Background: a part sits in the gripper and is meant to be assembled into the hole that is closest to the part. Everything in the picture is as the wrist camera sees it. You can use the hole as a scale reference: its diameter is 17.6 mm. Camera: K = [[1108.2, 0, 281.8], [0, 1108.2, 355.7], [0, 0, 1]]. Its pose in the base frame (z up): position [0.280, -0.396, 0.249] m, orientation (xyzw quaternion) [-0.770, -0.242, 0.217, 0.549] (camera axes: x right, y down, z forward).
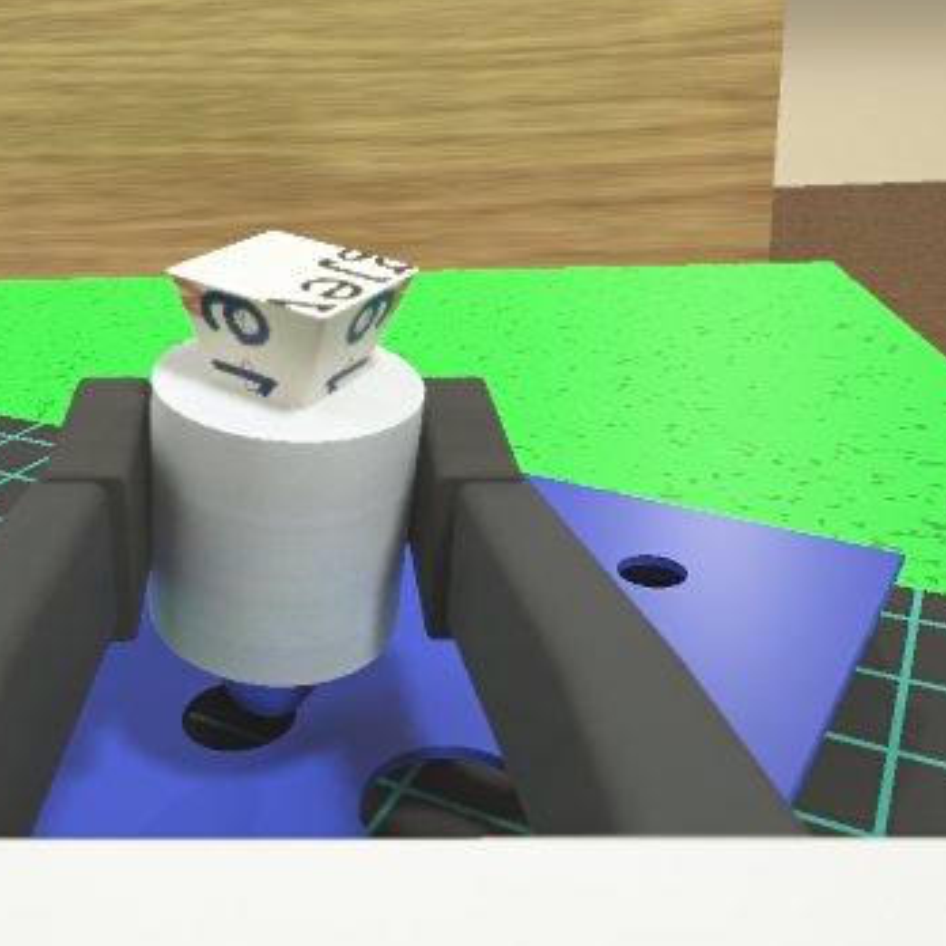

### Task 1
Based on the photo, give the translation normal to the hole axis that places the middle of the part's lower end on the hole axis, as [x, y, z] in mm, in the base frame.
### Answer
[-6.8, 0.5, 0.0]

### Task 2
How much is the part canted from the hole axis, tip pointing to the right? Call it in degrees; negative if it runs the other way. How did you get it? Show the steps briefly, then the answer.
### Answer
Tip at (268, 689)
50 mm back along its center line: (288, 378)
If it were straight, that would be at (241, 365)
The difference has a component of 44.3 px to the right
At about 7.67 px/mm, that's 44.3 / 7.67 = 5.8 mm
Its top leans asin(5.8 / 50) = 7° that way, so its tip points to the left
Final answer: -7

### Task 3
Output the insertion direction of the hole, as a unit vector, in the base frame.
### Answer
[0.00, 0.00, -1.00]

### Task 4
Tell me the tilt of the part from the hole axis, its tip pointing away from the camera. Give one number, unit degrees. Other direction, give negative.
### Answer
6

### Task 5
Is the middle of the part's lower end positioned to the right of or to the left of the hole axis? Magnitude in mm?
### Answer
4.7 mm right

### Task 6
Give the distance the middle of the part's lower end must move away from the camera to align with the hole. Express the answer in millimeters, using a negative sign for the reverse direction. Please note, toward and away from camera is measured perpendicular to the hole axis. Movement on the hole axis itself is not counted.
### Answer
5.0

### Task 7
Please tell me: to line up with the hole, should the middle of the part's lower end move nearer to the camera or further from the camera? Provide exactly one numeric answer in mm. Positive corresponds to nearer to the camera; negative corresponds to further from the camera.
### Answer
-5.0

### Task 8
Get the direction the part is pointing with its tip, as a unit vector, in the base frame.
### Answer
[-0.16, 0.00, -0.99]
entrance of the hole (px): (239, 714)
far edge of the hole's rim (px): (236, 681)
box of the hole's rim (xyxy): [181, 680, 296, 751]
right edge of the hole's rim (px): (296, 708)
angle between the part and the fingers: 91 deg
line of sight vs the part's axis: 50 deg
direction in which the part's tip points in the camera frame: [-0.06, 0.92, 0.40]
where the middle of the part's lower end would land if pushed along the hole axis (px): (272, 731)
